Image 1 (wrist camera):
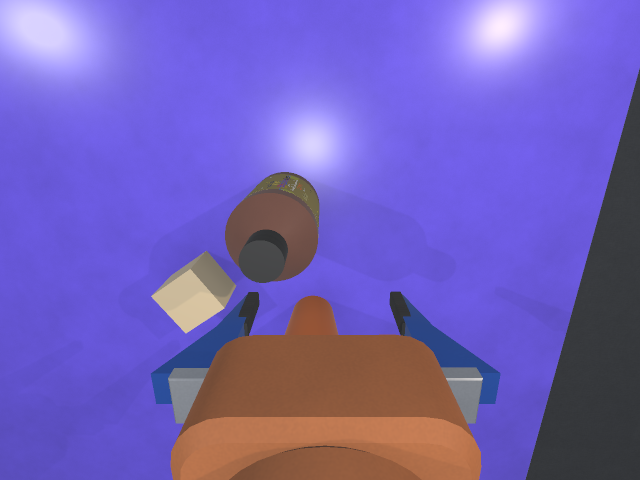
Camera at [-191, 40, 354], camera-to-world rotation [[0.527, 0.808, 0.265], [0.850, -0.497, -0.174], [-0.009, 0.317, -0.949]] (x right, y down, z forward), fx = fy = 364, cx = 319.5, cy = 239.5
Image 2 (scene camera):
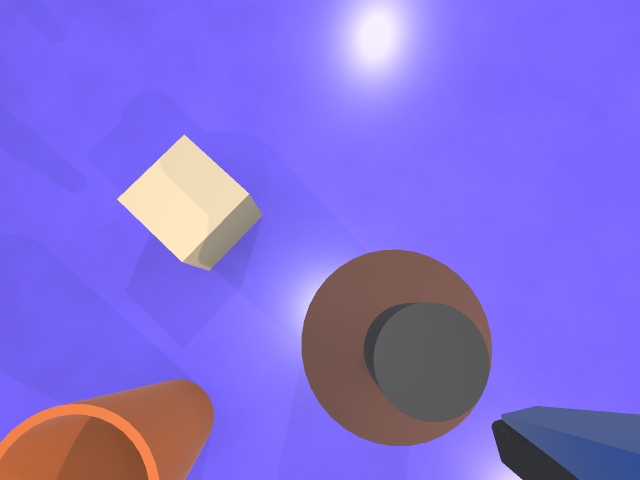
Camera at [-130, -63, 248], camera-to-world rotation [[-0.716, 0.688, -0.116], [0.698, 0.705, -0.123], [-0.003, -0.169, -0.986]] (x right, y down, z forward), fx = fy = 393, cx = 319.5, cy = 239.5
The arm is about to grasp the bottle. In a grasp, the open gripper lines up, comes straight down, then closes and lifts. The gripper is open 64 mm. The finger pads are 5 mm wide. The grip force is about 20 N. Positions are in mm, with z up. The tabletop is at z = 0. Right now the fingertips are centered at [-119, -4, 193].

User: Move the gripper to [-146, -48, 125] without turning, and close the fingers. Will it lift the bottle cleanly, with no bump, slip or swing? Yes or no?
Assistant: Yes

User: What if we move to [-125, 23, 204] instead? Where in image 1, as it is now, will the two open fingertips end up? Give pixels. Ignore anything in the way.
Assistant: [297, 273] and [441, 272]

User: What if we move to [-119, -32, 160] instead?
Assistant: [229, 294] and [337, 294]

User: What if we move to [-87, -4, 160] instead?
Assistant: [298, 313] and [405, 312]

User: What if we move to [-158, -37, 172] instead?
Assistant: [173, 254] and [292, 253]
